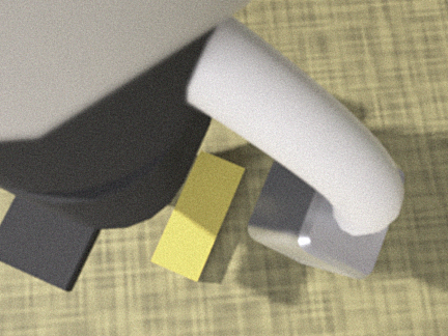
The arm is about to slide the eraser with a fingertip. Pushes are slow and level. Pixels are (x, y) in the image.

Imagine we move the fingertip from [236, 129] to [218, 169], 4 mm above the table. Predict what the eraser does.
It slides along with almost no turn.
